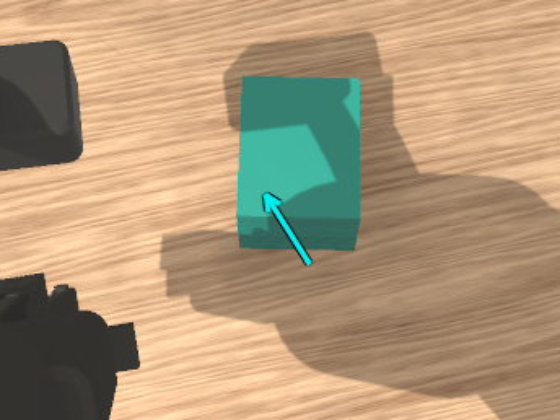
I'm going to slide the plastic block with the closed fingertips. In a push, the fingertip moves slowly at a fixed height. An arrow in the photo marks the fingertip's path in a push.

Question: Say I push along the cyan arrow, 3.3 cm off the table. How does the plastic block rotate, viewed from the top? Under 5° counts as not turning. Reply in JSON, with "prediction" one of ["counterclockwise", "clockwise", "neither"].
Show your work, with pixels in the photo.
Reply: The push goes from (308, 262) to (266, 195).
In the photo, it goes mostly up.
The center of mass is at (298, 164). Projected to the push's height, it's at (299, 155).
The push's line passes left of the center of mass.
Pushing up, left of the center of mass, turns it clockwise.
Answer: {"prediction": "clockwise"}
